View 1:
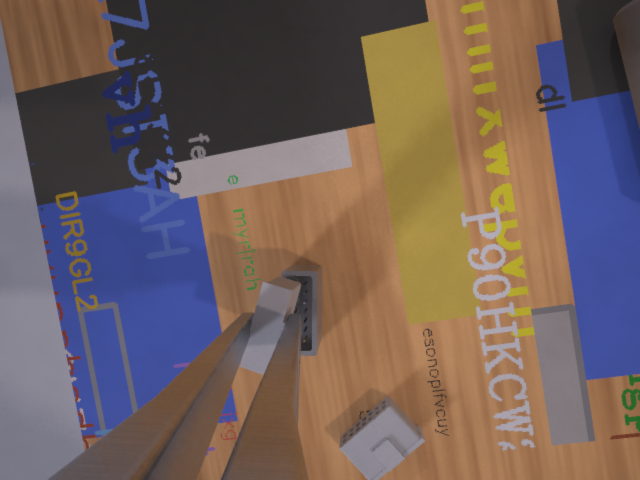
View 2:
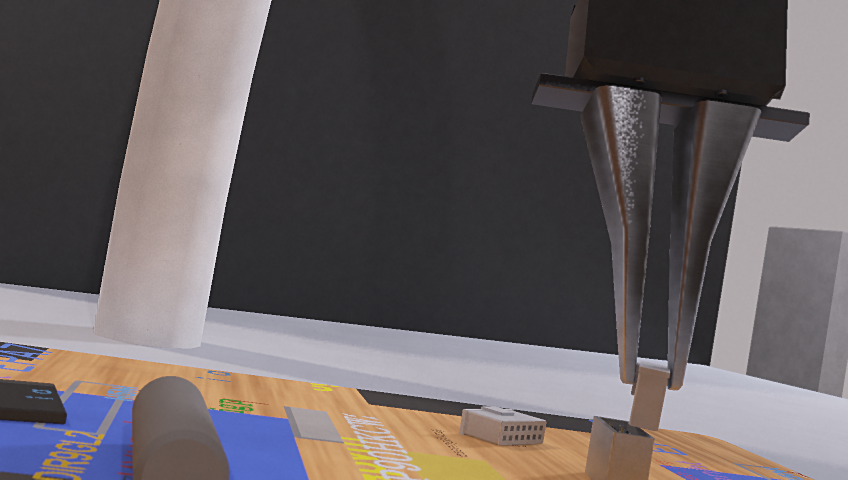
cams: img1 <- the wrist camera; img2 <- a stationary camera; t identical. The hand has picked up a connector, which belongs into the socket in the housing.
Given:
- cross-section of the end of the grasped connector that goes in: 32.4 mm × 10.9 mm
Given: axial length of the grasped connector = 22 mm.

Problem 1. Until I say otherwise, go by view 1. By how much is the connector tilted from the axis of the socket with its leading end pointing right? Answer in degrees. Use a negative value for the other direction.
2

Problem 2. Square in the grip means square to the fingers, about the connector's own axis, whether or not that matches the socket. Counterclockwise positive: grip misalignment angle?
-15°

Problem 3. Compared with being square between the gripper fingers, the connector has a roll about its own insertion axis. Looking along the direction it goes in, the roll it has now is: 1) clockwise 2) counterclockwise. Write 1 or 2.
1

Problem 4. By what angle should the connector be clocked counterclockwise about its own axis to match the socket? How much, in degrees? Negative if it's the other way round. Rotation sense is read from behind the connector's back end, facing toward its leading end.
15

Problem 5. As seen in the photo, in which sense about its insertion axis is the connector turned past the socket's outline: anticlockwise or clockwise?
clockwise
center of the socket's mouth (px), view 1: (299, 313)
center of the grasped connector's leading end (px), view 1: (279, 315)
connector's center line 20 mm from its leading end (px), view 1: (267, 327)
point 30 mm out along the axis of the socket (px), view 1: (285, 333)
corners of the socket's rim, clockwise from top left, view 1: (286, 275), (312, 276), (312, 351), (286, 350)
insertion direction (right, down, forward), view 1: [0.11, -0.05, 0.99]
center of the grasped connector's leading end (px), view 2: (643, 423)
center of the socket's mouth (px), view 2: (622, 426)
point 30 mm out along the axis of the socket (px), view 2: (634, 350)
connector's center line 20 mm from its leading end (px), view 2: (653, 372)
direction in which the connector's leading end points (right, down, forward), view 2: [-0.20, 0.98, -0.01]
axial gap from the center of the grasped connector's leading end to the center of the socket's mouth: 2.6 mm
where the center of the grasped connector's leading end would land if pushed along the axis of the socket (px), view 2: (642, 429)
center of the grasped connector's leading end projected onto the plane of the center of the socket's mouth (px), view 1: (281, 313)
